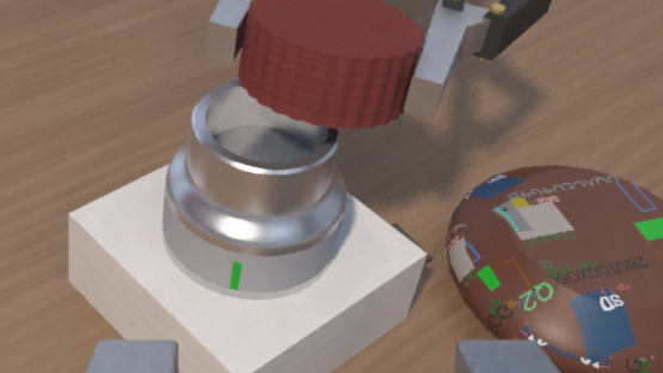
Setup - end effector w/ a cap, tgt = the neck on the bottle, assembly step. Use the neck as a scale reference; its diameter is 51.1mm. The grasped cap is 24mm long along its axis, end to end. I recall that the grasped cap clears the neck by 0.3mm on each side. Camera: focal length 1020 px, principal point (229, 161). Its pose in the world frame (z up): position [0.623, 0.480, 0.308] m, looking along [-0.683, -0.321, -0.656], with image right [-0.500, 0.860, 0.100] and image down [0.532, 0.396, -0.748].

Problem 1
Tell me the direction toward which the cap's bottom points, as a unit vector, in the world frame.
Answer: [0.18, 0.05, -0.98]
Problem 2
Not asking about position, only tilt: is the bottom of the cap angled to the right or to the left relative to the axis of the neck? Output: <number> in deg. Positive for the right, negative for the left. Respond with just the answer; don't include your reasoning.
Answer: -1.2
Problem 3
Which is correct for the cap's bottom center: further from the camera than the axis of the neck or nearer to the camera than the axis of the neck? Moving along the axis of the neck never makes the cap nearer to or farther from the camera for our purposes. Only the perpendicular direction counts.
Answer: Further
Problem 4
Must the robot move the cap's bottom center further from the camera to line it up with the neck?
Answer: No
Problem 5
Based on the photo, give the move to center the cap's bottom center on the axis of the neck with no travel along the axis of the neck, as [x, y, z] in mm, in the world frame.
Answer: [11.7, -13.0, 0.0]
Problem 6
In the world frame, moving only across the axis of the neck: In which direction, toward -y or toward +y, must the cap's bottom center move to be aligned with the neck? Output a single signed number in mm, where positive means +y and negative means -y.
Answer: -13.0
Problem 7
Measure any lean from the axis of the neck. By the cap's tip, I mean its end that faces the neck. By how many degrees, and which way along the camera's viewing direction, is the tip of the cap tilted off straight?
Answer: 10.7° toward the camera
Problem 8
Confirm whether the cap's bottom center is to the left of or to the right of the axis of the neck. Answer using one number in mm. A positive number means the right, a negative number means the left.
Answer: 16.3
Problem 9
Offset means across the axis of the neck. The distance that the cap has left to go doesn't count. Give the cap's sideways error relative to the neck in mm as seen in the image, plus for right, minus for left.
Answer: +16.3 mm
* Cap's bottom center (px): (322, 86)
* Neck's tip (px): (266, 122)
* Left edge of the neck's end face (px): (196, 109)
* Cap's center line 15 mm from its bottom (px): (331, 46)
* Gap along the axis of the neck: 14.2 mm
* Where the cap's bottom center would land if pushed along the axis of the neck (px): (315, 119)
